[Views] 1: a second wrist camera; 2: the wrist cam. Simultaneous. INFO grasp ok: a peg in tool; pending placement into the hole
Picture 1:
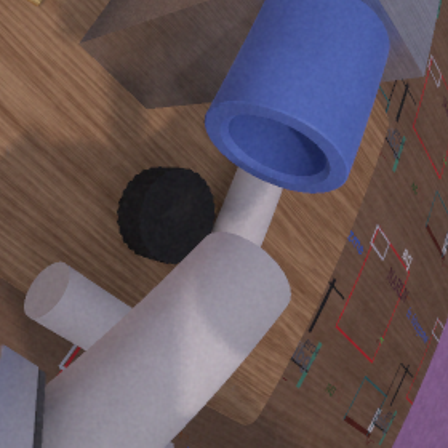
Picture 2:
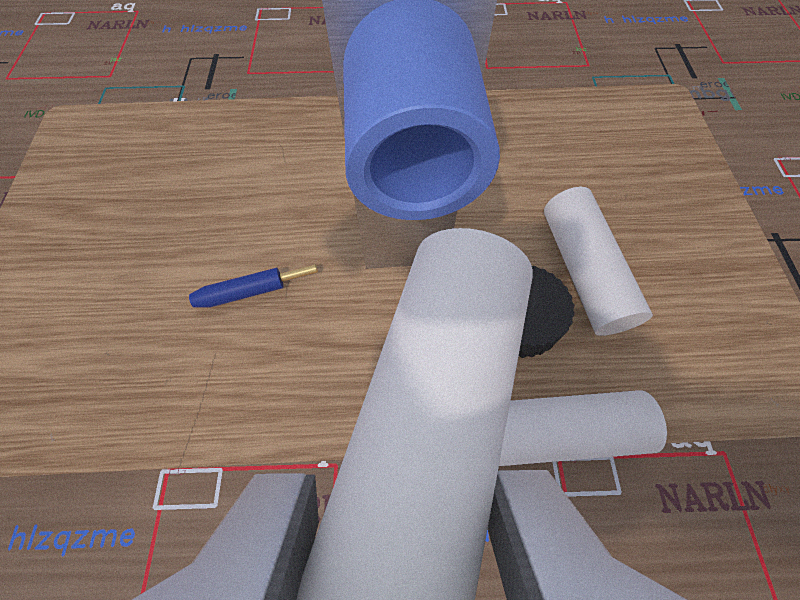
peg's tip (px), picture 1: (244, 274)
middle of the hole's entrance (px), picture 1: (273, 152)
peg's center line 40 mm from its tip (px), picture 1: (112, 410)
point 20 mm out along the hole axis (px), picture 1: (236, 229)
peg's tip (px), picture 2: (472, 268)
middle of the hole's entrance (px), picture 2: (422, 173)
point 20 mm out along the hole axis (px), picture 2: (431, 245)
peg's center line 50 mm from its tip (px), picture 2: (400, 540)
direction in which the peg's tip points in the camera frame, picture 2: [0.29, -0.84, 0.46]
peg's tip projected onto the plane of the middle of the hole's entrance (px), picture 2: (455, 168)
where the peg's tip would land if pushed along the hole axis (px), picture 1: (293, 170)

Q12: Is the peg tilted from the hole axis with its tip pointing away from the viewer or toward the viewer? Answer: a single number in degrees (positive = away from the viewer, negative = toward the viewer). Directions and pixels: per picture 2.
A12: 8

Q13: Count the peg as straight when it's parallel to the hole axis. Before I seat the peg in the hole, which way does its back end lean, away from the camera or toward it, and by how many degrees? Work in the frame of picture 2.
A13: Toward the camera, by 8 degrees.

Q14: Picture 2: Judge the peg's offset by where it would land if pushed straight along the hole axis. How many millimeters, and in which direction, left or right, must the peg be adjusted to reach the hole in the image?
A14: 8 mm, left

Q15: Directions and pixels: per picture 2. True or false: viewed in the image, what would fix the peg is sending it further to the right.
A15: False

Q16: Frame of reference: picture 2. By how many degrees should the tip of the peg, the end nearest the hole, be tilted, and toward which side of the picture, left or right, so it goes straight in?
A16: 20° to the left

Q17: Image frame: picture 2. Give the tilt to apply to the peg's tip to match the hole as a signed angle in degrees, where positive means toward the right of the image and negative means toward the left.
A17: -20°
